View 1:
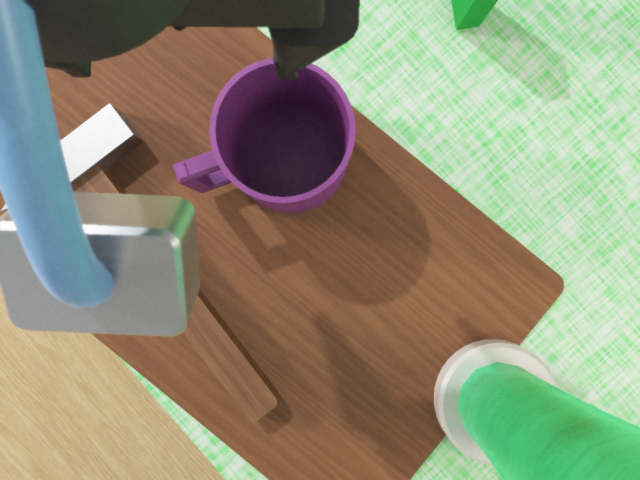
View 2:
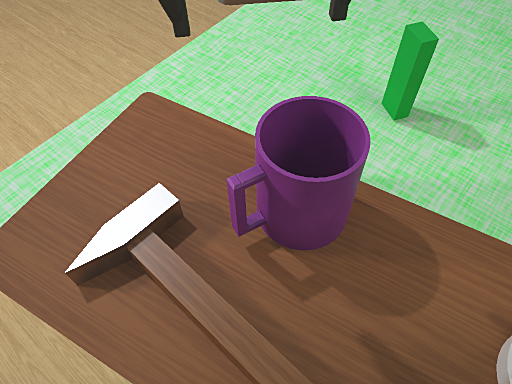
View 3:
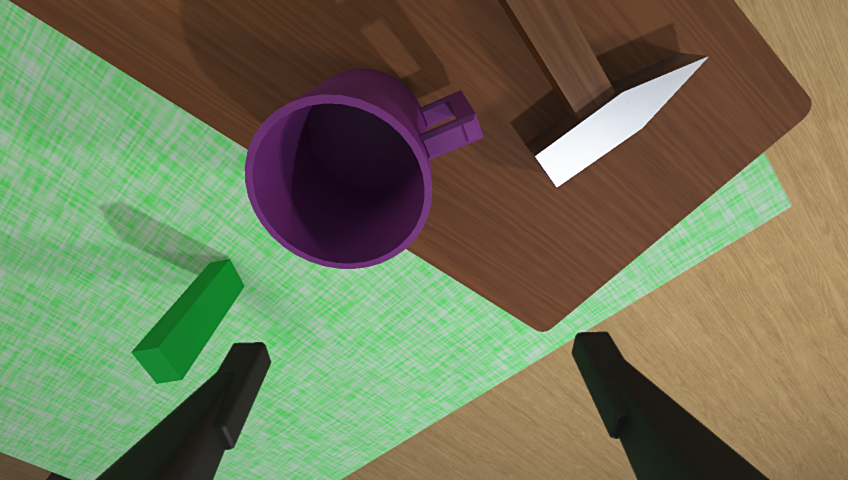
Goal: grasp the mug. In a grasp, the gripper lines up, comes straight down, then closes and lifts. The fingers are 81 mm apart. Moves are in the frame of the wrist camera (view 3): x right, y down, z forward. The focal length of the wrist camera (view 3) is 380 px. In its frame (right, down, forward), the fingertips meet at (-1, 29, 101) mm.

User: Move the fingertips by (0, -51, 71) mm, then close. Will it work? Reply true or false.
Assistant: false

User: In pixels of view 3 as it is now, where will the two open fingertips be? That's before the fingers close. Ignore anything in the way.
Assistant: (331, 193) and (510, 187)

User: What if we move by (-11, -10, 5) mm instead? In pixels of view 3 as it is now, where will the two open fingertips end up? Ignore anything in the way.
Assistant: (237, 309) and (525, 300)

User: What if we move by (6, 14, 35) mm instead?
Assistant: (325, 363) and (550, 356)
